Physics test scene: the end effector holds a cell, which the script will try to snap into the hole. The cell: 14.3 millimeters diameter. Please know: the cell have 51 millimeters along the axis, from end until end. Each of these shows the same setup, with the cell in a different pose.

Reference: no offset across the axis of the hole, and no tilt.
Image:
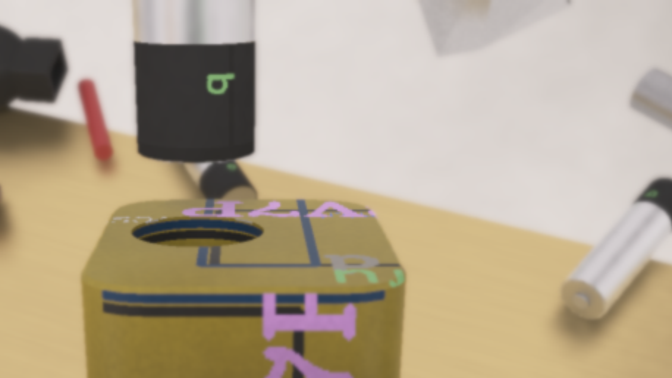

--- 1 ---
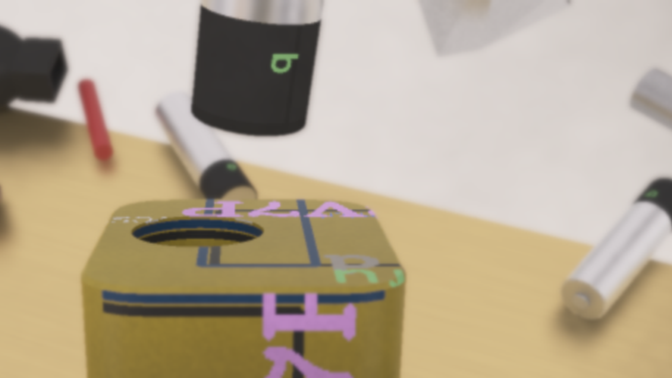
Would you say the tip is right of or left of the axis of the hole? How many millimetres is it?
Right, 6.4 mm

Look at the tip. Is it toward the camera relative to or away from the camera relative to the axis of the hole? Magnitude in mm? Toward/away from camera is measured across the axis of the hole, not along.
Away, 3.3 mm

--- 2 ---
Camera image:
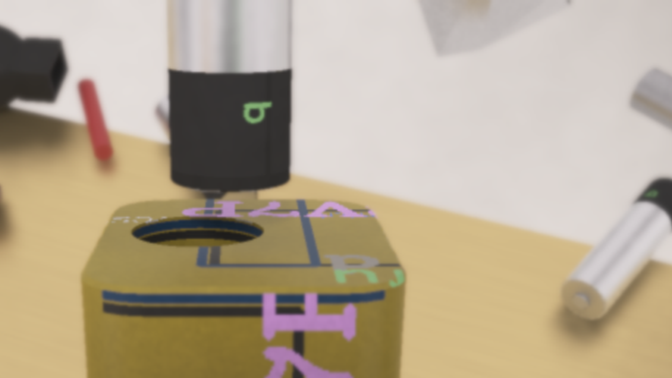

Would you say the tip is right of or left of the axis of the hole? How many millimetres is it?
Right, 4.1 mm

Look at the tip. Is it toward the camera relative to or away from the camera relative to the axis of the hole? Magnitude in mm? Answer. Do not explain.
Toward, 3.4 mm

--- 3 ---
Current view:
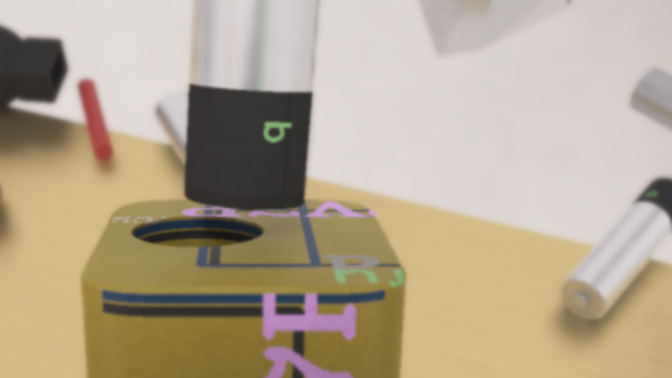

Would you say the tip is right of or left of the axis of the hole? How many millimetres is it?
Right, 5.6 mm

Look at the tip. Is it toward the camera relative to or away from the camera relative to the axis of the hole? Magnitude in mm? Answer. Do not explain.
Toward, 5.0 mm

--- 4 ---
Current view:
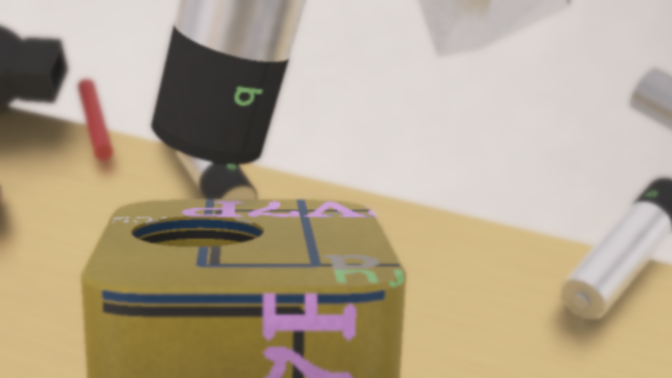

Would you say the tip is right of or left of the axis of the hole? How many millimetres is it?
Right, 1.2 mm

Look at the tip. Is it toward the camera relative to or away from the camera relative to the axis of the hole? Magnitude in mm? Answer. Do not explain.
Away, 4.2 mm

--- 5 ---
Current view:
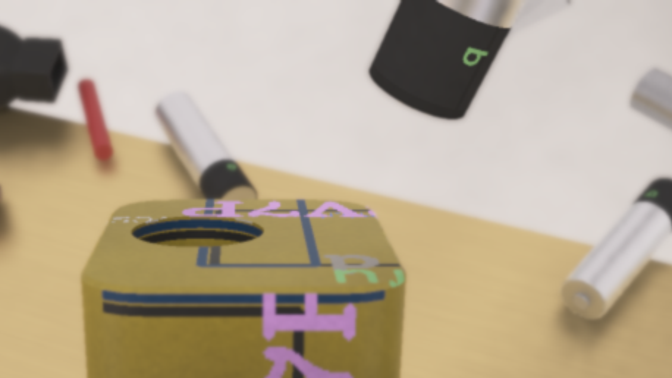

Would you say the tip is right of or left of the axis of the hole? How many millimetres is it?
Right, 27.6 mm

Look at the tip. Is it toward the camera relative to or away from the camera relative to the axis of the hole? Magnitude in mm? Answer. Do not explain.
Away, 18.2 mm

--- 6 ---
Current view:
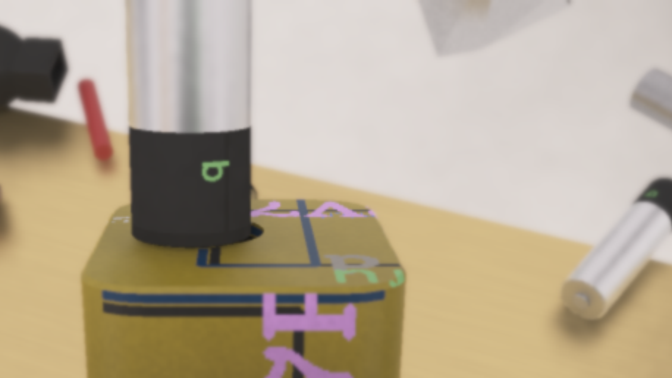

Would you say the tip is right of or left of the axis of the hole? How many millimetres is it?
Left, 0.8 mm

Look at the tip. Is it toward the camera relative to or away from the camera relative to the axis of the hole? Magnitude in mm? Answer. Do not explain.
Toward, 4.5 mm
